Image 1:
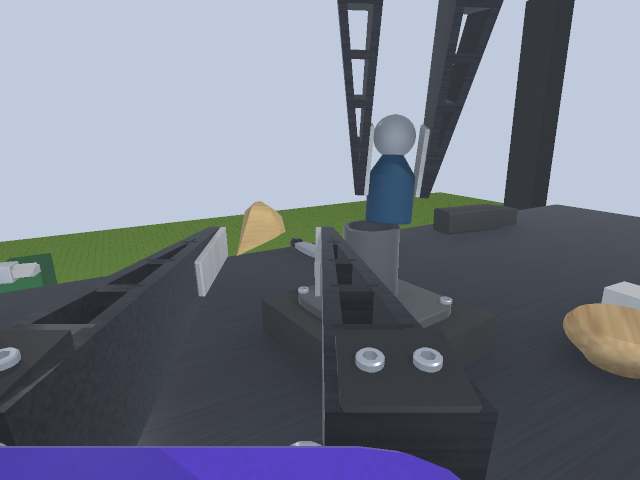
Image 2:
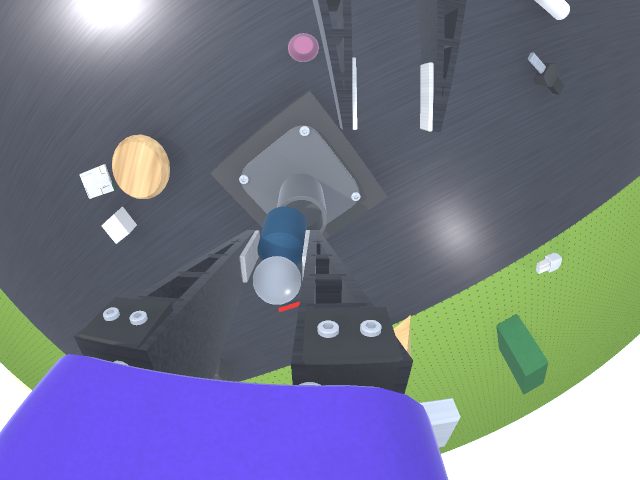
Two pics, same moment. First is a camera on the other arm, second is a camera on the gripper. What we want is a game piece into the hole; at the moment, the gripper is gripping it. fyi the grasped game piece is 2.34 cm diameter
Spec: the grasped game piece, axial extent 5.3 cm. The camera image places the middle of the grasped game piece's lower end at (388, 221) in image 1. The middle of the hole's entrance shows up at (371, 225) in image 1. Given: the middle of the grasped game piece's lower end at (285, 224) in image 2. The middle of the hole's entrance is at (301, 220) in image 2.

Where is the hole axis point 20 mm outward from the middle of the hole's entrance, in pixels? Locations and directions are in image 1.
(372, 186)
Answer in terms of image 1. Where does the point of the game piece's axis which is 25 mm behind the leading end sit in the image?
(391, 172)
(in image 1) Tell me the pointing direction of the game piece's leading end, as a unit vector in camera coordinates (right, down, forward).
[-0.04, 0.99, 0.16]
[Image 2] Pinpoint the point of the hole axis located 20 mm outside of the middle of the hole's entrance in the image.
(301, 239)
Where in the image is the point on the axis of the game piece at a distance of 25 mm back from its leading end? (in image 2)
(280, 254)
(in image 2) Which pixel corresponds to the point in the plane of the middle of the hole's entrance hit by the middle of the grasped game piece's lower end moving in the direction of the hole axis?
(285, 223)
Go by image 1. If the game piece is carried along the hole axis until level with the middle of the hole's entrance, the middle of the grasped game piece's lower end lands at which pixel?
(388, 224)
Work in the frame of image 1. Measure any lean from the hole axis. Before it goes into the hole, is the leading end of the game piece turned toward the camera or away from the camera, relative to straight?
toward
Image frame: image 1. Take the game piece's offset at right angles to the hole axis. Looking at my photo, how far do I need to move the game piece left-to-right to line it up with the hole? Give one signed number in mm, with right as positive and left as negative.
-8.4 mm
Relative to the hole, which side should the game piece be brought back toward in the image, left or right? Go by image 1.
Left
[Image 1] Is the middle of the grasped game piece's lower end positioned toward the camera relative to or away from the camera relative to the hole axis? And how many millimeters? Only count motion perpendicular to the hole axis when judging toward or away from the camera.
2.5 mm away
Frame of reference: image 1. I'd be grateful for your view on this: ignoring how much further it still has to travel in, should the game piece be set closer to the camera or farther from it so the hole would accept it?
closer
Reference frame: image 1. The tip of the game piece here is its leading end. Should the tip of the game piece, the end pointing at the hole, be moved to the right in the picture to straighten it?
Yes
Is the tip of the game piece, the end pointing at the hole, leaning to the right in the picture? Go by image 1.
No
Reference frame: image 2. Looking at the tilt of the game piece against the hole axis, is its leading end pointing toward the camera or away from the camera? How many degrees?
7 degrees toward
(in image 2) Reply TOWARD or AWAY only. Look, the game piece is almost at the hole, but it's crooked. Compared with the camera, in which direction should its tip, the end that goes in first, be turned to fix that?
AWAY
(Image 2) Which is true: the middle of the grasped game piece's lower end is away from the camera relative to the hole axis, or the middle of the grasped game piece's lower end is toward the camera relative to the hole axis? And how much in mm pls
2.2 mm away
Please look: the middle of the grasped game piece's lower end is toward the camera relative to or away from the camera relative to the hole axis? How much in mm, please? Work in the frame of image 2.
2.2 mm away
